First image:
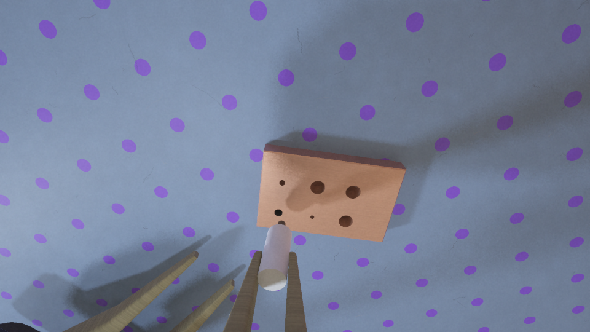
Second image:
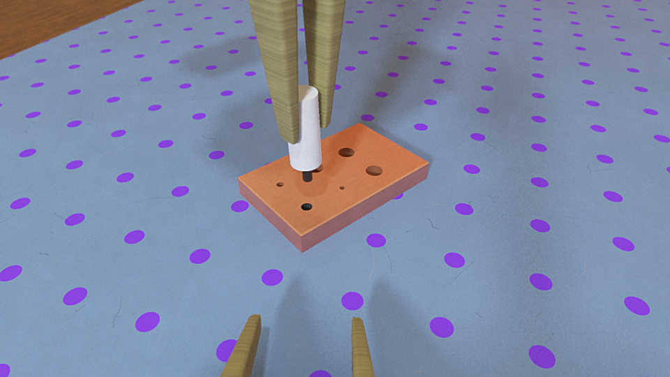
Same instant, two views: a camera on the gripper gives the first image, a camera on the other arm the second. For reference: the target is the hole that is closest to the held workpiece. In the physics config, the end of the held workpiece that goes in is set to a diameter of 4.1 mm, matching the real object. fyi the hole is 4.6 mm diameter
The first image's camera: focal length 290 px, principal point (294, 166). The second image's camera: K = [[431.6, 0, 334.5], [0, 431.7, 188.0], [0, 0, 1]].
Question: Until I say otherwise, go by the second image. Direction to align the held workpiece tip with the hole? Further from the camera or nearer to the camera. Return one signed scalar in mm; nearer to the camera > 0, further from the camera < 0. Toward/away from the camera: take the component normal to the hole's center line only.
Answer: +2.9
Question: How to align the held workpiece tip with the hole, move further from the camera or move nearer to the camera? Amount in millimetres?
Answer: nearer, 2.9 mm
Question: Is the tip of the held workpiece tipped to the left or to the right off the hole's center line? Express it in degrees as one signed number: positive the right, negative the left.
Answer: +1.5
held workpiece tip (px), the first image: (281, 223)
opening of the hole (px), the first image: (278, 212)
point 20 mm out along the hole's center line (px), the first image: (275, 235)
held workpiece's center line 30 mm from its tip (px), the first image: (274, 266)
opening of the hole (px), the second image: (306, 206)
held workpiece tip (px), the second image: (307, 179)
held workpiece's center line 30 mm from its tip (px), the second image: (301, 112)
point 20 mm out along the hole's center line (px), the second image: (304, 166)
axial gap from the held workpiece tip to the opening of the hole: 11.9 mm
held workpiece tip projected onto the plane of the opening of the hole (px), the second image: (308, 201)
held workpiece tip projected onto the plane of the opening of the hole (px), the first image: (283, 210)
